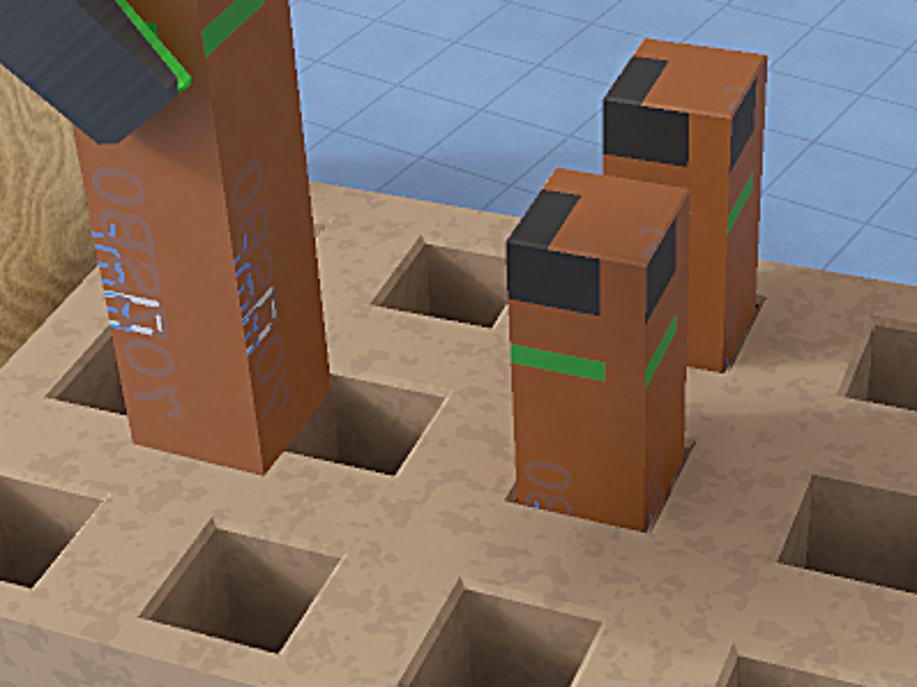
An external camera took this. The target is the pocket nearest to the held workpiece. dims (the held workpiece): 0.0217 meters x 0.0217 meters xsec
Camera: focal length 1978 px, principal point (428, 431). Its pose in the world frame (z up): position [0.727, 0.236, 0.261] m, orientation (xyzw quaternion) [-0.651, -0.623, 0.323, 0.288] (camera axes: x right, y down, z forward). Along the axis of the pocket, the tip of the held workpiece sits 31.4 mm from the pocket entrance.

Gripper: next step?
Move the held workpiece 2.3 mm to the left and 1.5 mm toward the viewer. Then slide it straight in.

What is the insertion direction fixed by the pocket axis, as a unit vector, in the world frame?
[0.00, 0.00, -1.00]

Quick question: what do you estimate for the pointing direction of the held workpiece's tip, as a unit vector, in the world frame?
[0.01, -0.01, -1.00]

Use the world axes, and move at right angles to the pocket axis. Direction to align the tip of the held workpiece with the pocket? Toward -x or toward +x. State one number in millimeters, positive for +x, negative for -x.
1.8

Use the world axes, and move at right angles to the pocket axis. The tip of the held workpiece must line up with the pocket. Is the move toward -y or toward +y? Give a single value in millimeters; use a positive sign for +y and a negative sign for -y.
-2.0

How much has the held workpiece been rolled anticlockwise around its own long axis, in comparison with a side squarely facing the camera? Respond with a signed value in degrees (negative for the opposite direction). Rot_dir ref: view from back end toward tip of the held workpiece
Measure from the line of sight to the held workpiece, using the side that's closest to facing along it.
-34
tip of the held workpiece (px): (233, 418)
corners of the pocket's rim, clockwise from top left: (215, 522), (340, 552), (277, 648), (147, 614)
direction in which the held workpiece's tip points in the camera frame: [0.06, 0.79, 0.61]
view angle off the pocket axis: 48°
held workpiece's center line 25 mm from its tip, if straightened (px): (211, 279)
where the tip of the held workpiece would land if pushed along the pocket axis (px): (258, 574)
